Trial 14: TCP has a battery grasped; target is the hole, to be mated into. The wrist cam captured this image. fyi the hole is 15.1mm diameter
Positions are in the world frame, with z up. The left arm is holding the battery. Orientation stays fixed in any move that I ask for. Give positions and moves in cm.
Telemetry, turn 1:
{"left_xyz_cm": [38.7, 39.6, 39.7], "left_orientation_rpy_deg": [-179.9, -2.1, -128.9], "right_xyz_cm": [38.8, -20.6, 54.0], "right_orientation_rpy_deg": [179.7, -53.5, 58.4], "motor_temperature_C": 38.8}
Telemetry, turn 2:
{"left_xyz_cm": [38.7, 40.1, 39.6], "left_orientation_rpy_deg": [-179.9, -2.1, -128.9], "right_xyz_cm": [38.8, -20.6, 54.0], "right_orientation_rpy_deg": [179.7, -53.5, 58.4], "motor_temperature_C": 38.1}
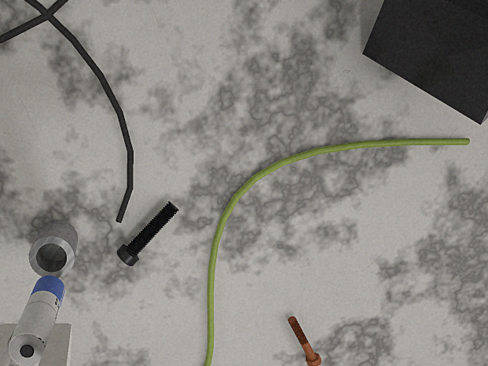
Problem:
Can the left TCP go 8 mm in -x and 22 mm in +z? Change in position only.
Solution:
[-0.8, 0.0, 2.2]
